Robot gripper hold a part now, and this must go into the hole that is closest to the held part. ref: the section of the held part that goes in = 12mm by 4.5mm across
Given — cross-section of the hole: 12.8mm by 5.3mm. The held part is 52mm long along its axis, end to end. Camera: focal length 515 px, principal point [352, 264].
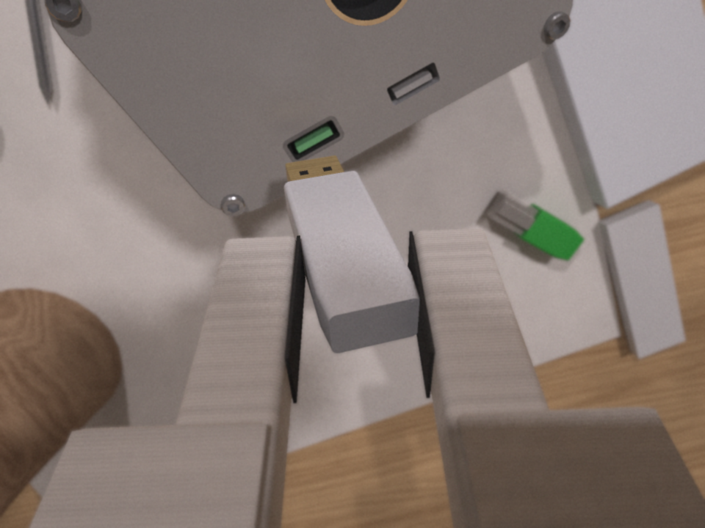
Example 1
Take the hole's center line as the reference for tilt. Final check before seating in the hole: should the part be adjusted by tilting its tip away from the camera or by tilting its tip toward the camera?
It should be adjusted by tilting its tip 2.2° toward the camera.
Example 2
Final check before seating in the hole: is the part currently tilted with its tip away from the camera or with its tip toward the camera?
It is tilted with its tip 2.2° away from the camera.
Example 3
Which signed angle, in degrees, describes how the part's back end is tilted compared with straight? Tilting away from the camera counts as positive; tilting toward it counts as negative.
-2.2°
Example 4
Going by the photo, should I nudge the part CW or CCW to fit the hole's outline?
Nudge it 23.2° CCW.
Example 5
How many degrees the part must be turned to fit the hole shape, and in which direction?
23.2° counterclockwise
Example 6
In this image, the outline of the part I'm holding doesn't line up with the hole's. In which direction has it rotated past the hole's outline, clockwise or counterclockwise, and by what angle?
Clockwise, 23.2°.
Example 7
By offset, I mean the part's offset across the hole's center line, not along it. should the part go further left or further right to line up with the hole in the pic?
further right
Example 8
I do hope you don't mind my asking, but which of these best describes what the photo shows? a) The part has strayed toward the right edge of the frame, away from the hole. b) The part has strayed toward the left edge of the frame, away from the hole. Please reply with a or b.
b
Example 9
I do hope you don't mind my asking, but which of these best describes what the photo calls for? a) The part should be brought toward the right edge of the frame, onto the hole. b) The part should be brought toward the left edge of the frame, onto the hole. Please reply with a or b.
a
